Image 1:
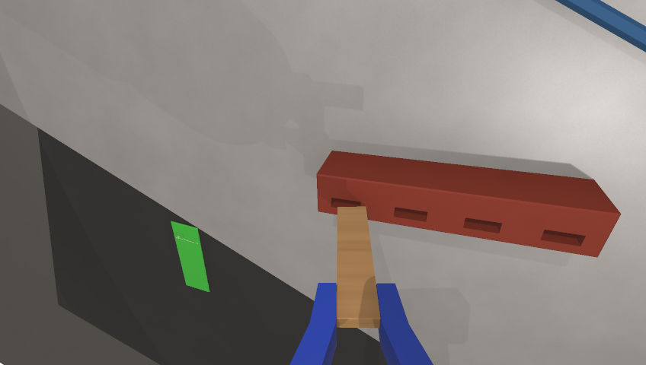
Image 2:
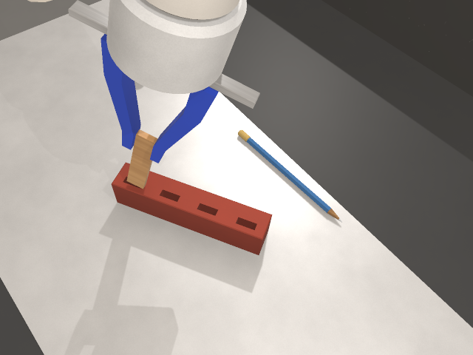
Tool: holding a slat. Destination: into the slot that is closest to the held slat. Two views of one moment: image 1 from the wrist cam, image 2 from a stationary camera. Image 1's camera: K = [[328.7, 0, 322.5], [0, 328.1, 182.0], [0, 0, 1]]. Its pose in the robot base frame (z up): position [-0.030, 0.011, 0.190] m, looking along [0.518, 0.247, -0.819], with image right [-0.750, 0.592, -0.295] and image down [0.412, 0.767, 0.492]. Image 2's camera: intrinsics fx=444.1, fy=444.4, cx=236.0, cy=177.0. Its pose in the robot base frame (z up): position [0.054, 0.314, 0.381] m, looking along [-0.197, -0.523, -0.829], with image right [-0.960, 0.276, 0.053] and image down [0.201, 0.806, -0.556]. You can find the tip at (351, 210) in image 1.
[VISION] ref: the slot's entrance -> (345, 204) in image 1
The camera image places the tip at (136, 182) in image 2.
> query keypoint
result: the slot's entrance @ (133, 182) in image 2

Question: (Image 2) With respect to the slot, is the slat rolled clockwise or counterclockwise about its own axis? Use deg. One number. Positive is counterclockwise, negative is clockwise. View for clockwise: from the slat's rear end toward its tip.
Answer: 1
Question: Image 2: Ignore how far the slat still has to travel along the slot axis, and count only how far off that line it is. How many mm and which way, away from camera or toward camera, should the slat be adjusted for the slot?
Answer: 4 mm away from the camera.
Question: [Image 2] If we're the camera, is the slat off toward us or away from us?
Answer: toward us
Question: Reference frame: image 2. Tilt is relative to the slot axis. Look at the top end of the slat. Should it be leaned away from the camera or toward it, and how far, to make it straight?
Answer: Away from the camera, 8 degrees
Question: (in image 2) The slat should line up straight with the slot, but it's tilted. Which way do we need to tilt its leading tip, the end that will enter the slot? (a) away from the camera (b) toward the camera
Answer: b
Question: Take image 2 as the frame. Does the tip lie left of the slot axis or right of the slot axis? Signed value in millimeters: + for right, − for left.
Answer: 3
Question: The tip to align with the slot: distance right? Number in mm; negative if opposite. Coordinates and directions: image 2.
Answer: -3
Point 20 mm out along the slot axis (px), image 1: (337, 224)
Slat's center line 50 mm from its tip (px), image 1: (355, 272)
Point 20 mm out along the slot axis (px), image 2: (130, 169)
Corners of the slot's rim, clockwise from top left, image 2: (126, 176), (143, 182), (140, 188), (122, 182)
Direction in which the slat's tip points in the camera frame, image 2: [-0.30, 0.48, 0.83]
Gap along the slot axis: 3 mm
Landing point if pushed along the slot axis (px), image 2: (136, 184)
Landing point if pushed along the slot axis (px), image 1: (352, 207)
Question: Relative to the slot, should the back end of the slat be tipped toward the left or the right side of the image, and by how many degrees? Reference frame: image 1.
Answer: Toward the left side, 14 degrees
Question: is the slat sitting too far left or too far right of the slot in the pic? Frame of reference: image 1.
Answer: too far right
